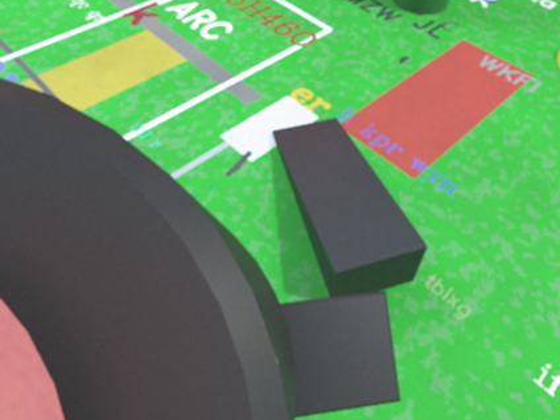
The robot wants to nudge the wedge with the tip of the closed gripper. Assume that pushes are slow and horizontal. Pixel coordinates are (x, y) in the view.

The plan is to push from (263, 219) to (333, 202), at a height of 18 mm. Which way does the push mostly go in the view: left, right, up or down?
right

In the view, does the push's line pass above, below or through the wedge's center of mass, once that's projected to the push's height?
Through it

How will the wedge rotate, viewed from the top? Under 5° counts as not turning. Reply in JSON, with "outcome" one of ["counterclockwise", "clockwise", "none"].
{"outcome": "none"}
